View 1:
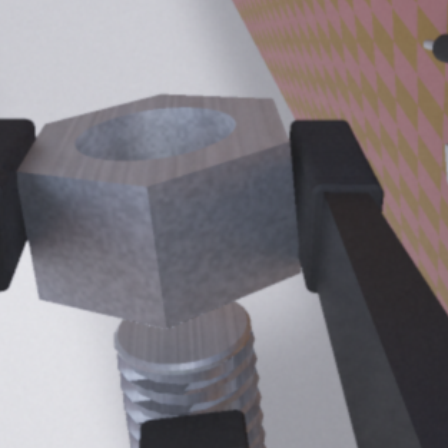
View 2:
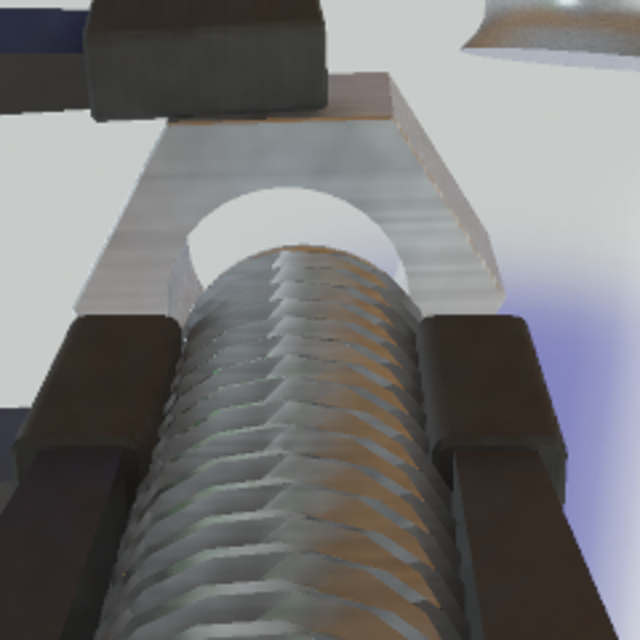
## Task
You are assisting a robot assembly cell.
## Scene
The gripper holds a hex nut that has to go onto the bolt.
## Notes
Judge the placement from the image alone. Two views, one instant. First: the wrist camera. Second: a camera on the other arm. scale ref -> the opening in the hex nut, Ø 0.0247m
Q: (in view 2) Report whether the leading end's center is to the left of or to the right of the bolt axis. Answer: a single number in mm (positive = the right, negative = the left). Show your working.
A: Leading end at (288, 303), bolt at (304, 360)
Gap along the axis ≈ 14.3 mm
Pushed straight on, it lands at (282, 360)
Its miss has a component of 22.3 px to the left
Scale that way ≈ 10.84 px/mm
Offset = 22.3 / 10.84 = 2.1 mm
Final answer: -2.1

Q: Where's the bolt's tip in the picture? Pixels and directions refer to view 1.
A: (182, 324)

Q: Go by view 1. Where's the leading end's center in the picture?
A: (171, 252)

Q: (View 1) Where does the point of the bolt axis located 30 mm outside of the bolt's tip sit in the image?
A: (159, 155)

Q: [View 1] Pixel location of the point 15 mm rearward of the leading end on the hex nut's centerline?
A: (159, 164)

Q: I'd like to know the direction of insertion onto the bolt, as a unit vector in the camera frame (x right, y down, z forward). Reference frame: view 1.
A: [0.12, 0.96, 0.25]

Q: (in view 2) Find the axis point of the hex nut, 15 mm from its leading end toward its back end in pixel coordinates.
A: (293, 254)

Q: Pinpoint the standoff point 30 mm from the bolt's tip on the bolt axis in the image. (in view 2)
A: (312, 252)

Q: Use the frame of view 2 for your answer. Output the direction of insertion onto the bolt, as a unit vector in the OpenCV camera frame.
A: [0.00, 0.34, -0.94]

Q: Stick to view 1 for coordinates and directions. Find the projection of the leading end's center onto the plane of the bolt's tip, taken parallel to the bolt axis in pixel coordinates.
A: (182, 331)
